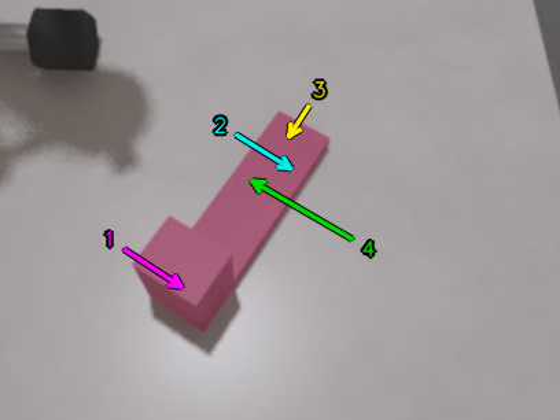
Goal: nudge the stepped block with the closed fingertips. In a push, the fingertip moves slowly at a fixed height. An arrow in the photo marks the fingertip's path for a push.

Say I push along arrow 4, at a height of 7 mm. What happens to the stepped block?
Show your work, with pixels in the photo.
The push goes from (351, 238) to (252, 181).
In the photo, it goes mostly left.
The center of mass is at (220, 237). Projected to the push's height, it's at (221, 245).
The push's line passes above the center of mass.
Pushing left, above the center of mass, turns it counterclockwise.
Answer: It slides, and turns counterclockwise by about 25° (seen from above).
